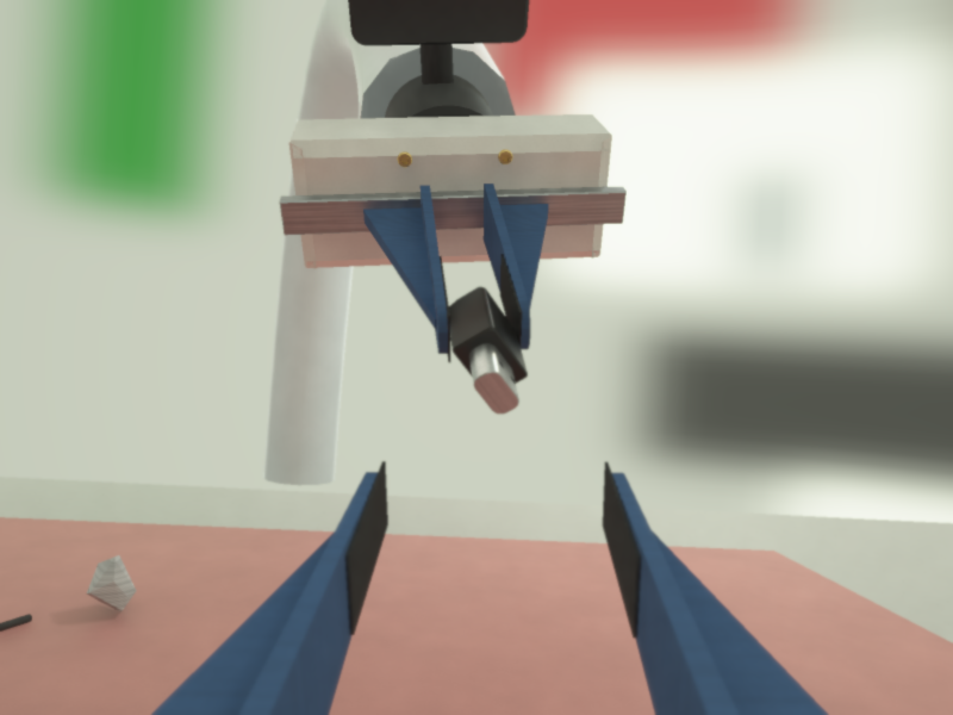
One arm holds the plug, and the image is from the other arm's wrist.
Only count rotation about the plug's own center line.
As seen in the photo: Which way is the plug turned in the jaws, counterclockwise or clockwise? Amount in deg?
32° counterclockwise

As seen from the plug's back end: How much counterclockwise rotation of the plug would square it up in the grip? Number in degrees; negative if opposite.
32

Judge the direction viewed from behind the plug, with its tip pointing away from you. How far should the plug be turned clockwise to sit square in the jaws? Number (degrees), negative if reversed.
-32
